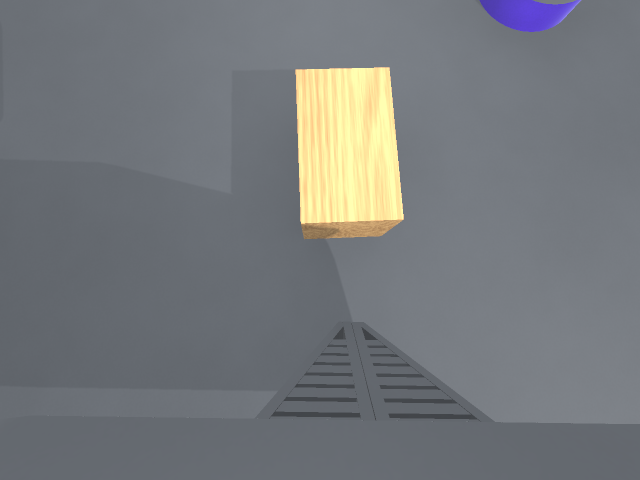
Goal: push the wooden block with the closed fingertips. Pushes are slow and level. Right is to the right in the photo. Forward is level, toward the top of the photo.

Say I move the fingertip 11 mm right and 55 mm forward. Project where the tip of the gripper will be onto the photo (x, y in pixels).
[373, 202]

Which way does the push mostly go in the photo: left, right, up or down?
up

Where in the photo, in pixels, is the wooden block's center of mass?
[342, 161]

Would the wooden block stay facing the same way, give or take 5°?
No

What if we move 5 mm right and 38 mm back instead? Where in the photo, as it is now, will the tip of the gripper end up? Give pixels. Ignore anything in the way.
[366, 436]

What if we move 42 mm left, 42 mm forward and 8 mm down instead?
[255, 234]

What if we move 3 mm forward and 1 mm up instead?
[350, 325]
